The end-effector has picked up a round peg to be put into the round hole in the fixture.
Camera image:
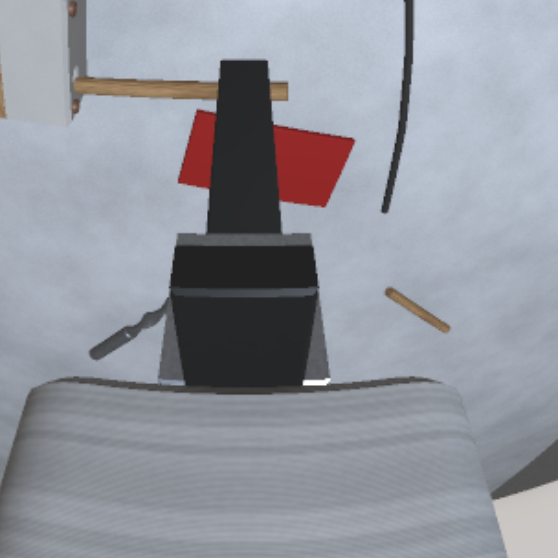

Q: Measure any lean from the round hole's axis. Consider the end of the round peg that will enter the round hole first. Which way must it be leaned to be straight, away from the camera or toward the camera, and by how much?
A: Toward the camera, 14°
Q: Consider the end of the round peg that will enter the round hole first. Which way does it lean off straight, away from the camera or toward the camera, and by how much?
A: Away from the camera, 14°
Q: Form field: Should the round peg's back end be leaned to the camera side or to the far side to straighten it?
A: The back end should be leaned 14° to the far side.
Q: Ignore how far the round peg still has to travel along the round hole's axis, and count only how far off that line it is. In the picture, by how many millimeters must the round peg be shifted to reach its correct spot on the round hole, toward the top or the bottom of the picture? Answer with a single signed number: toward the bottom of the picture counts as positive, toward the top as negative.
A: -3.2 mm
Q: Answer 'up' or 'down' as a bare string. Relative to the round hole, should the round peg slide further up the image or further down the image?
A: up
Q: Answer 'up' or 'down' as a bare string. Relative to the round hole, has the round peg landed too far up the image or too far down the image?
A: down
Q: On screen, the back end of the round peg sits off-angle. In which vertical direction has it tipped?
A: Up
